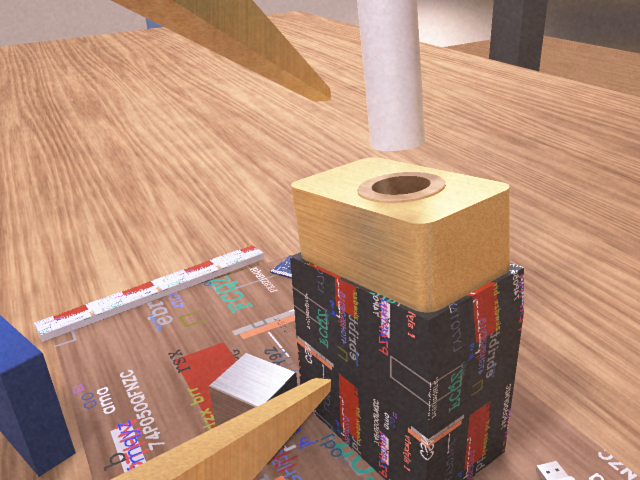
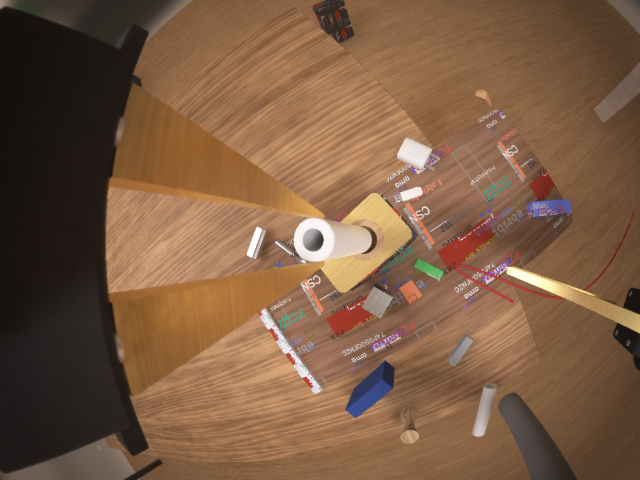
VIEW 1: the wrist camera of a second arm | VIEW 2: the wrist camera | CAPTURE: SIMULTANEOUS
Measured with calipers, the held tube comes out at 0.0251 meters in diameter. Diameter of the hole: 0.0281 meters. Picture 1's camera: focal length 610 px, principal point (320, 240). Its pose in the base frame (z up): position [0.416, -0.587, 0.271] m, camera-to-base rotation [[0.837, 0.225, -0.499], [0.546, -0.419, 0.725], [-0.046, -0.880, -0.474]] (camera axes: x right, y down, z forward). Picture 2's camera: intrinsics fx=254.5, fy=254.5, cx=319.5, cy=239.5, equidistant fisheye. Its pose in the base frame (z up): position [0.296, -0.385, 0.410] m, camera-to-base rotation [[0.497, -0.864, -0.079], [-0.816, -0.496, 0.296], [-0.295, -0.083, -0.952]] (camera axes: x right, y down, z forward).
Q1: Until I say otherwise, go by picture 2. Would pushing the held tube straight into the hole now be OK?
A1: Yes. It's lined up and straight, so slide it straight in.
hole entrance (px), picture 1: (400, 184)
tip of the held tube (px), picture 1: (397, 143)
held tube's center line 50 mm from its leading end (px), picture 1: (389, 30)
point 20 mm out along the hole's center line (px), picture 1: (397, 143)
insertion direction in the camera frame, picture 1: [0.12, 0.92, 0.38]
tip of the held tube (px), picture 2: (358, 239)
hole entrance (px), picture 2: (363, 240)
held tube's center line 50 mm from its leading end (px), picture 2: (342, 239)
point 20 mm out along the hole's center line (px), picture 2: (358, 240)
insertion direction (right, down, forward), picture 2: [0.39, 0.00, 0.92]
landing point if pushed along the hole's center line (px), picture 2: (363, 239)
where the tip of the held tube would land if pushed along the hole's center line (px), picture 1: (400, 184)
